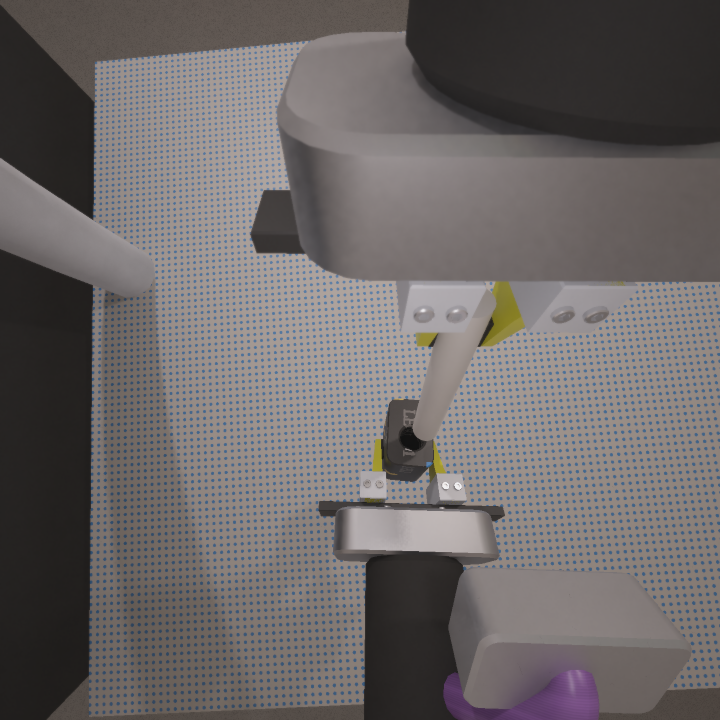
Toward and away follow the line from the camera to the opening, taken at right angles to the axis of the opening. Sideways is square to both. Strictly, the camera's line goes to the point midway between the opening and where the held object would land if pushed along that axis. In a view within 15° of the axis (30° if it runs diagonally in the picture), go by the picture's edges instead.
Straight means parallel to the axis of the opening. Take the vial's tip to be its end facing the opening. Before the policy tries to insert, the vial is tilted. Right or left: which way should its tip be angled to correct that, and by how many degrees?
Left, 4 degrees

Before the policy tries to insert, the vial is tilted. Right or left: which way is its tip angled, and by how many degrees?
Right, 4 degrees

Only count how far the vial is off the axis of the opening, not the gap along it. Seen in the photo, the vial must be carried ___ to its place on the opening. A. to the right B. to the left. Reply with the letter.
B
